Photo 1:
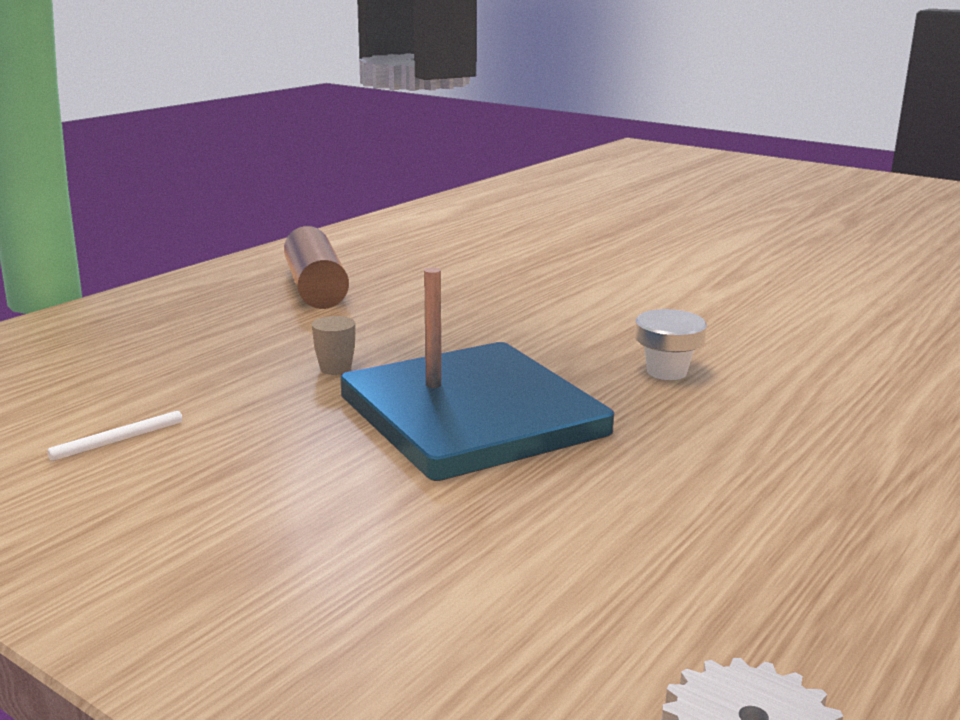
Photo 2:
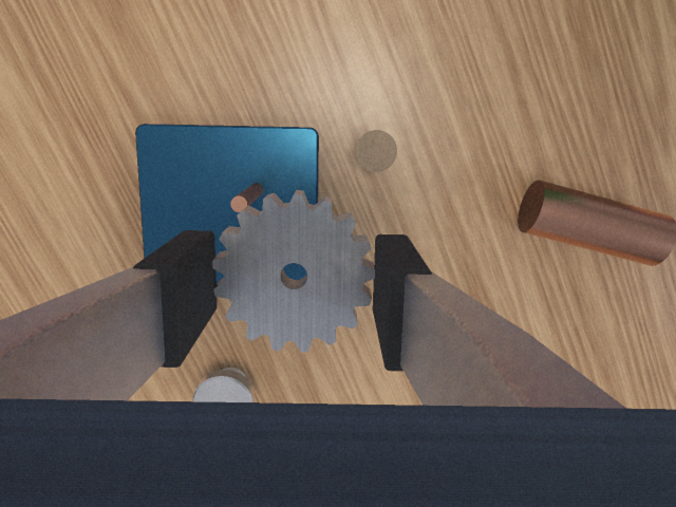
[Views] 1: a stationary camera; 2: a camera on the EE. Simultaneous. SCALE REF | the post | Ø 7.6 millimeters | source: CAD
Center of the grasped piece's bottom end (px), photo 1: x=415, y=83
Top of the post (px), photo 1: x=432, y=270
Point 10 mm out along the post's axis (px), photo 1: x=432, y=248
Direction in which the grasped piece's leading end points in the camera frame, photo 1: [-0.01, 0.92, 0.38]
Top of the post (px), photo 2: x=239, y=204
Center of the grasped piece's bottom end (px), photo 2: x=296, y=267
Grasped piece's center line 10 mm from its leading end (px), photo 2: x=293, y=276
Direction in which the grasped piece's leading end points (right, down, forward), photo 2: [-0.01, -0.24, 0.97]
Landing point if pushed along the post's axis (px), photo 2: x=307, y=223
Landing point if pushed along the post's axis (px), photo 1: x=417, y=250
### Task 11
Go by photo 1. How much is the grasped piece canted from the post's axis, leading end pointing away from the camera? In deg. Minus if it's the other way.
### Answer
0
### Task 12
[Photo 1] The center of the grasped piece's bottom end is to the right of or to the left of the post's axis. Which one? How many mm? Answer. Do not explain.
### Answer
Left, 6.6 mm
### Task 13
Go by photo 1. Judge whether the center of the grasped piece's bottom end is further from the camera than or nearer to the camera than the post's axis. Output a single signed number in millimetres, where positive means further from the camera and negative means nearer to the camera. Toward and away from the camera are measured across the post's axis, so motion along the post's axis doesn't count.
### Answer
31.8
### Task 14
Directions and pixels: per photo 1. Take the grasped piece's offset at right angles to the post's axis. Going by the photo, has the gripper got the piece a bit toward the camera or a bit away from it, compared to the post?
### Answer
A bit away from the camera, 31.8 mm.
